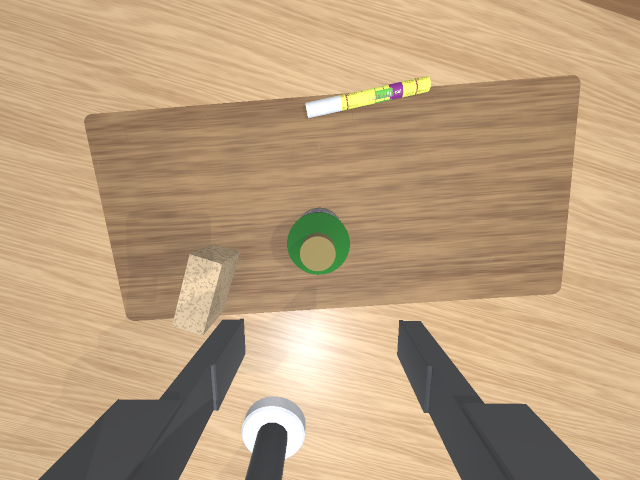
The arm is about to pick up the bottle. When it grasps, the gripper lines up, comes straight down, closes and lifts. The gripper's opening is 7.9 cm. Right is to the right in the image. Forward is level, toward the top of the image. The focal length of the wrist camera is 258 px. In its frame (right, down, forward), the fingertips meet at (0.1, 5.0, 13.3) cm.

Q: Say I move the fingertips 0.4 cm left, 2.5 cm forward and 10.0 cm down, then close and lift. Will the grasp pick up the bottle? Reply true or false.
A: true

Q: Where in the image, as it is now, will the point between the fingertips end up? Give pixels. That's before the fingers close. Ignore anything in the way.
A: (316, 248)

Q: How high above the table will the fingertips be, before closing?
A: 10.5 cm

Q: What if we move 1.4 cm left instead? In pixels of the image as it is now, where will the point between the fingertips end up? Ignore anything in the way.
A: (294, 336)

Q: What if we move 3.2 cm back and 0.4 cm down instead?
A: (321, 384)
